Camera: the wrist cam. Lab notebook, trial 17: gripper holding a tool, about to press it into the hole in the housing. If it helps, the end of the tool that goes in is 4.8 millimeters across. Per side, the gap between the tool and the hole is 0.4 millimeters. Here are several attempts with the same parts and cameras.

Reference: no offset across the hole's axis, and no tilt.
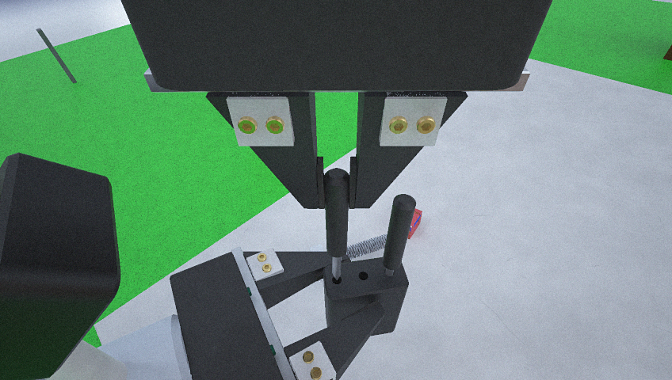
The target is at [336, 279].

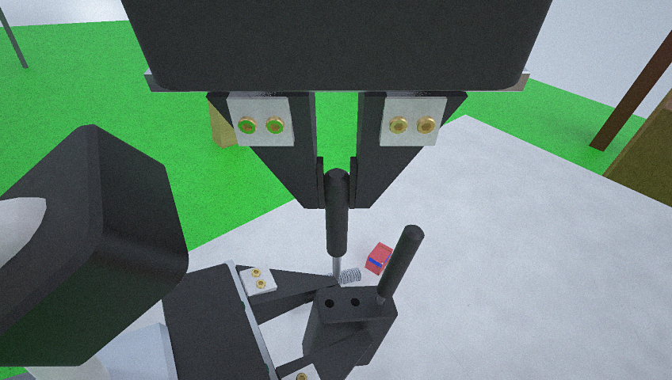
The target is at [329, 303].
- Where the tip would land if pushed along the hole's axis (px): [333, 291]
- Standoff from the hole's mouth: 12 mm

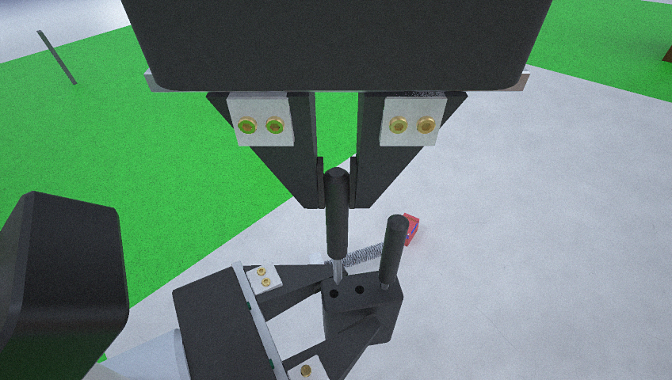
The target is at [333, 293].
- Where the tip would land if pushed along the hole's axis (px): [337, 294]
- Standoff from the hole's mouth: 11 mm
